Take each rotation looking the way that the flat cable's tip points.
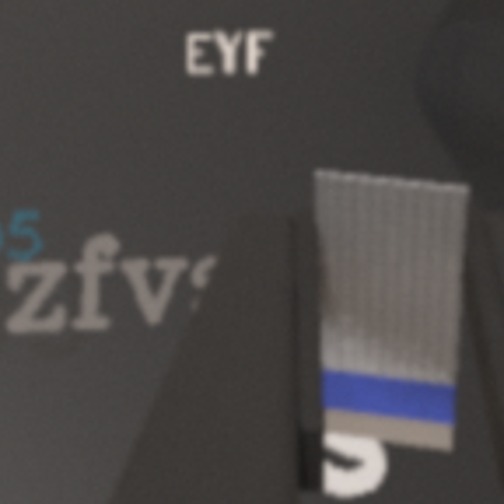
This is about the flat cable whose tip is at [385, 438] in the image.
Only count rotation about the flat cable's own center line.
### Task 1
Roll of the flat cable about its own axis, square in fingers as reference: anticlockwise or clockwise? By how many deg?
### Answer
clockwise, 9 deg
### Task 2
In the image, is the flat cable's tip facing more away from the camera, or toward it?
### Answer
away
